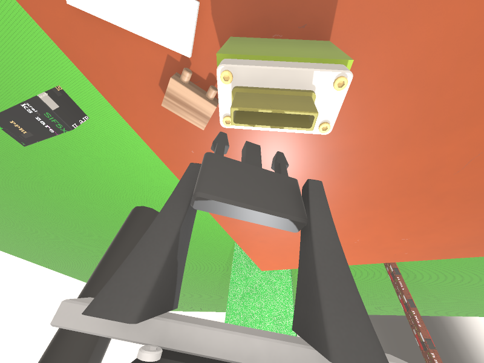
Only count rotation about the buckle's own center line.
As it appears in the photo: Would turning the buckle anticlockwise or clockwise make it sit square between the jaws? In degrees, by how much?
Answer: 17° anticlockwise
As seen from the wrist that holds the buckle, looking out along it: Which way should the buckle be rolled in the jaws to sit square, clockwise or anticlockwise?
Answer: anticlockwise
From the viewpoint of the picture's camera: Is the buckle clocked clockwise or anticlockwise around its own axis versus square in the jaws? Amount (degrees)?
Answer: 17° clockwise
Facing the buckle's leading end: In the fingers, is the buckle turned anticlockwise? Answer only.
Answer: yes
